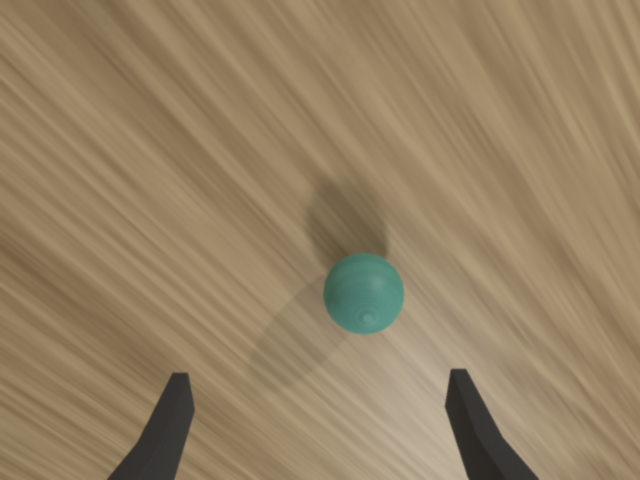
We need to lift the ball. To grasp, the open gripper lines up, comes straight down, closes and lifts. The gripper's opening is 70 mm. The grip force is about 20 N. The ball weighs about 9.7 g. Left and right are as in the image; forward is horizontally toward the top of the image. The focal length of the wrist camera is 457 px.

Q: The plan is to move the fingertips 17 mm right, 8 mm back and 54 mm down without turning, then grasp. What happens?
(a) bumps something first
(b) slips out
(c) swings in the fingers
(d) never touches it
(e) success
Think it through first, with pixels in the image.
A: Open fingertips: (271, 301) and (452, 299)
Their height above the table: 18 mm
Way in: clear.
The fingers overlap it by 13 mm from their tips.
Width at the pads: 30 mm
Once gripped, the pads press on it about 10° from head-on.
Weight: about 9.7 g
Center of mass: (363, 293), 1 mm horizontally from the middle of where it's gripped
The pads can hold that.
Answer: e

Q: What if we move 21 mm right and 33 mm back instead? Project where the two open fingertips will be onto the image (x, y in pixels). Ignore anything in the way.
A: (274, 470) and (501, 467)
